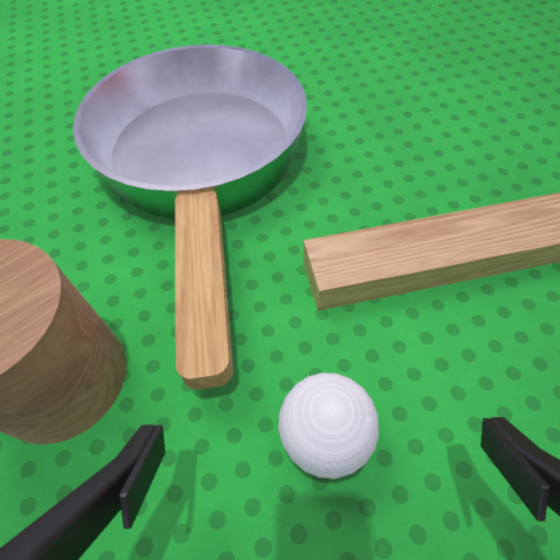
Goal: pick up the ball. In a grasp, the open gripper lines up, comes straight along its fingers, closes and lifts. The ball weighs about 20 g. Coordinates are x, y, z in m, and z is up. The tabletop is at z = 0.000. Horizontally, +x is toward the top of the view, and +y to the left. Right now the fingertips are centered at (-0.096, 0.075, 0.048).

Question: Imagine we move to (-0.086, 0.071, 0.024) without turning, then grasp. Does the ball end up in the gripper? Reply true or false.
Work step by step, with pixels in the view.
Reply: Open fingertips: (194, 424) and (462, 419)
Their height above the table: 0.024 m
Way in: clear.
The fingers overlap it by 0.017 m from their tips.
Width at the pads: 0.038 m
Once gripped, the pads press on it about 15° from head-on.
Weight: about 20 g
Center of mass: (328, 423)
The pads can hold that.
Answer: true

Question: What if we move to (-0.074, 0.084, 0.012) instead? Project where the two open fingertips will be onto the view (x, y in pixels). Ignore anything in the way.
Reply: (173, 404) and (416, 399)

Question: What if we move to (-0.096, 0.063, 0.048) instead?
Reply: (200, 438) and (518, 431)

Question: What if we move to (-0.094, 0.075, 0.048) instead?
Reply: (165, 430) and (478, 423)

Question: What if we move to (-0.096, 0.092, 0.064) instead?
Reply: (95, 426) and (443, 419)
